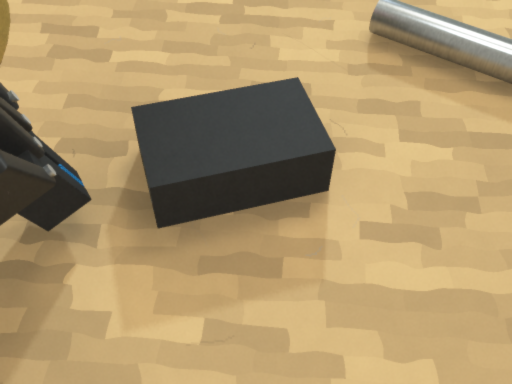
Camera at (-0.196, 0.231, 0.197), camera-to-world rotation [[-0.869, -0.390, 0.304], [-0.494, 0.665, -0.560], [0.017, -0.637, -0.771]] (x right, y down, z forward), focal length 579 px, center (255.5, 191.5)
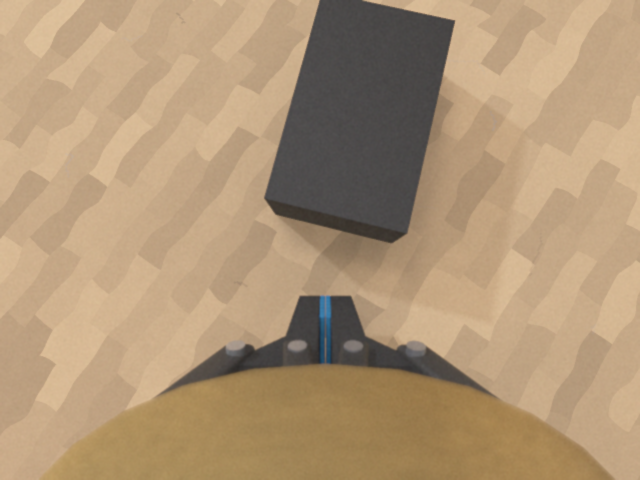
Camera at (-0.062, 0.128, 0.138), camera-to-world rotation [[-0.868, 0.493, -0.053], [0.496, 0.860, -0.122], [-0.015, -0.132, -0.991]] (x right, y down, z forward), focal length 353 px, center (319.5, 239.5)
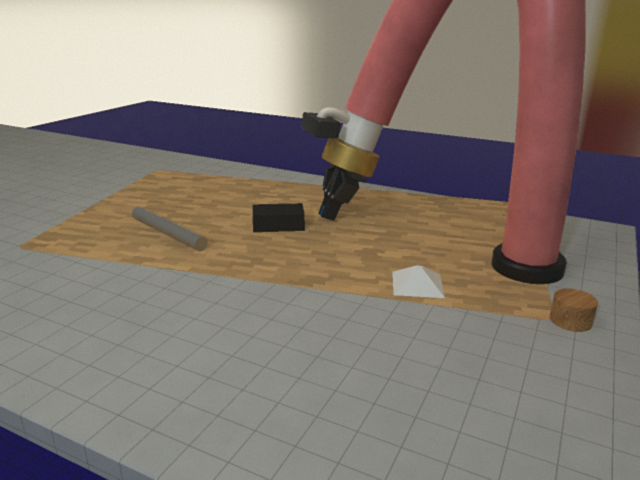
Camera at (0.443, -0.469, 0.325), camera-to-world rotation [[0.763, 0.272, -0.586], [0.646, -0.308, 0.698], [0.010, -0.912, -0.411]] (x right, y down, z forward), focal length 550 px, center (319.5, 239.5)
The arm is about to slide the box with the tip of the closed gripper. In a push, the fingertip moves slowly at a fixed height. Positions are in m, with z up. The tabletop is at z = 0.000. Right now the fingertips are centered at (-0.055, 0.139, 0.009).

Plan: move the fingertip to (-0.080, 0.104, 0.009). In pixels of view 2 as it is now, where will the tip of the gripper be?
(335, 204)

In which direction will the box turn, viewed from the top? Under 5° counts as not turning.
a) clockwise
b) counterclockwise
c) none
c

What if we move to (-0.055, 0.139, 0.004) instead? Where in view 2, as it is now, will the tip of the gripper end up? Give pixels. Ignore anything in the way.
(325, 322)

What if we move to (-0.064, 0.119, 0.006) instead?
(318, 263)

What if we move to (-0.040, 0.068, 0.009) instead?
(196, 177)
